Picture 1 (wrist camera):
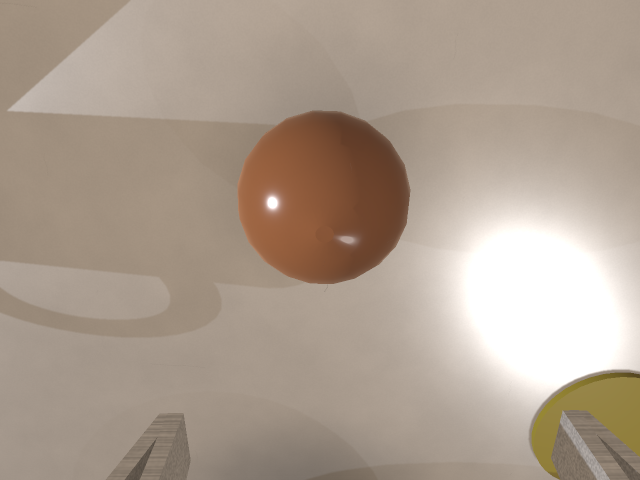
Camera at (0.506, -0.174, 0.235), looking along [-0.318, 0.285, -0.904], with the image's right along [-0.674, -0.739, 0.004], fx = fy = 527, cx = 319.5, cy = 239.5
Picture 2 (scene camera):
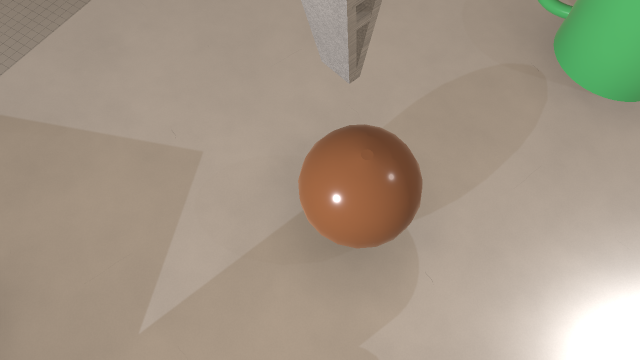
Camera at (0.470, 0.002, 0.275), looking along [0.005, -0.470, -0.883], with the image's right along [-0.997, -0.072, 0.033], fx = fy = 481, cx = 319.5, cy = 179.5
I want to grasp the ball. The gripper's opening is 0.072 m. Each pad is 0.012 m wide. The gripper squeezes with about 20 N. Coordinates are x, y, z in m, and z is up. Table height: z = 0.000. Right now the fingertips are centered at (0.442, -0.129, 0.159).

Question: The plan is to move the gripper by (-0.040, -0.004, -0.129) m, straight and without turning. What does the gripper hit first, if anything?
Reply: The ball

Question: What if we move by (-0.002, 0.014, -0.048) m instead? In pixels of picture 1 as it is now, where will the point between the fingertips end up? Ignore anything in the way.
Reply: (323, 336)

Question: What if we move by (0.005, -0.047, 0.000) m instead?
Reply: (572, 277)

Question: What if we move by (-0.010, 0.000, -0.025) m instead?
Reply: (389, 380)

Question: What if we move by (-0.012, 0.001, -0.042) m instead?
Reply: (382, 346)

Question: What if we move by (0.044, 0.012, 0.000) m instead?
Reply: (157, 331)

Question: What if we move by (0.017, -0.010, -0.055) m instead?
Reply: (342, 231)

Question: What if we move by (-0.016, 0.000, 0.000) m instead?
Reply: (422, 479)
